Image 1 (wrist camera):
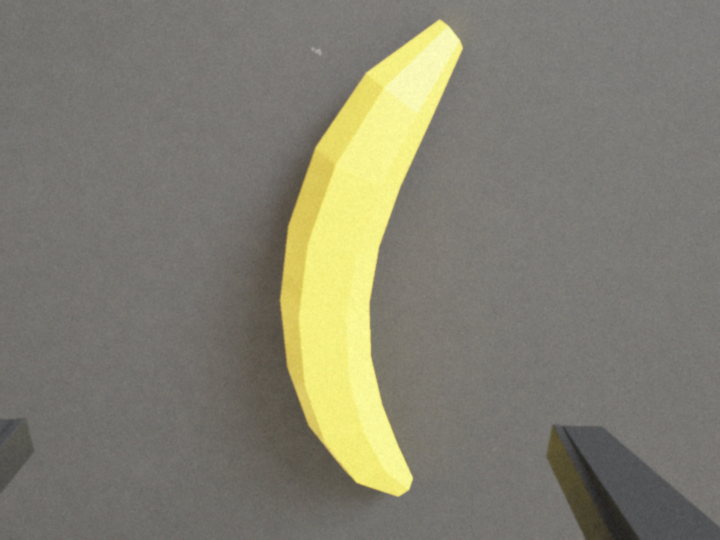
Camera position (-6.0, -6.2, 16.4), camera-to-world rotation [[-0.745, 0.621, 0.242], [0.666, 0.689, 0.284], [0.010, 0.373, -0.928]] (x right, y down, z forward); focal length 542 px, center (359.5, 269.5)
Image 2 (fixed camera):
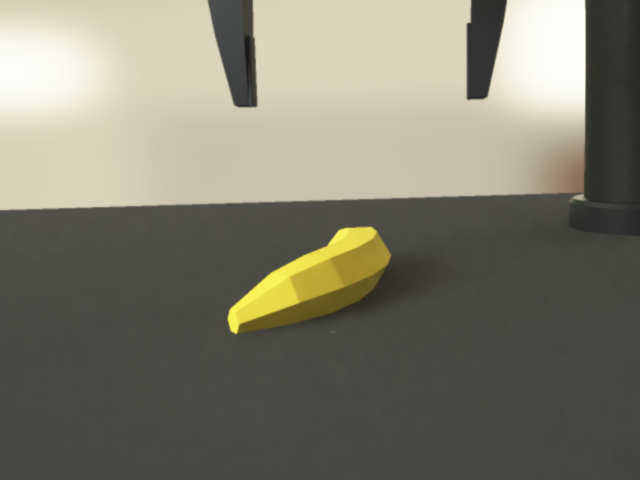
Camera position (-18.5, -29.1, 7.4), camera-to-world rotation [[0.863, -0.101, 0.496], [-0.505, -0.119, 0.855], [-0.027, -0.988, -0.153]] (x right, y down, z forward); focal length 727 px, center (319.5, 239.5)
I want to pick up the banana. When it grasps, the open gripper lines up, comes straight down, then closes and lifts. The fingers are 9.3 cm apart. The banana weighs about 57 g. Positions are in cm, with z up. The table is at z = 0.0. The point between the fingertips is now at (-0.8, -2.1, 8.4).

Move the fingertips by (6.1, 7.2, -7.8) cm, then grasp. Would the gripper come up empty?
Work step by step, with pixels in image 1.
Open fingertips: (207, 501) and (452, 504)
Their height above the table: 0.6 cm
Way in: clear.
Between the pads: nothing. They close 0.2 cm to the side of it.
Answer: Yes.
